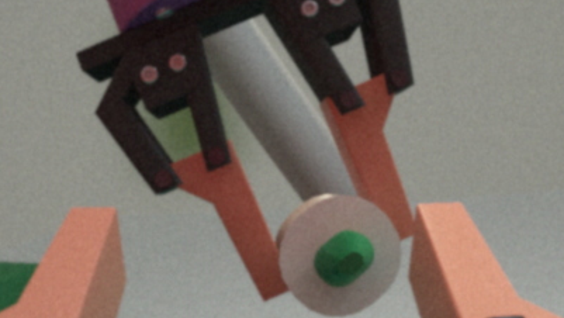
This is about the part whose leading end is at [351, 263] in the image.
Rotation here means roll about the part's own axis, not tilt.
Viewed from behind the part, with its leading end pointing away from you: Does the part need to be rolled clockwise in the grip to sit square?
No
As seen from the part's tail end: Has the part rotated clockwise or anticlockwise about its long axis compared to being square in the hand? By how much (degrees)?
17 degrees clockwise
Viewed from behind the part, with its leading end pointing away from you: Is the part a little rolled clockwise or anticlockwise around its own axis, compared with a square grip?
Clockwise
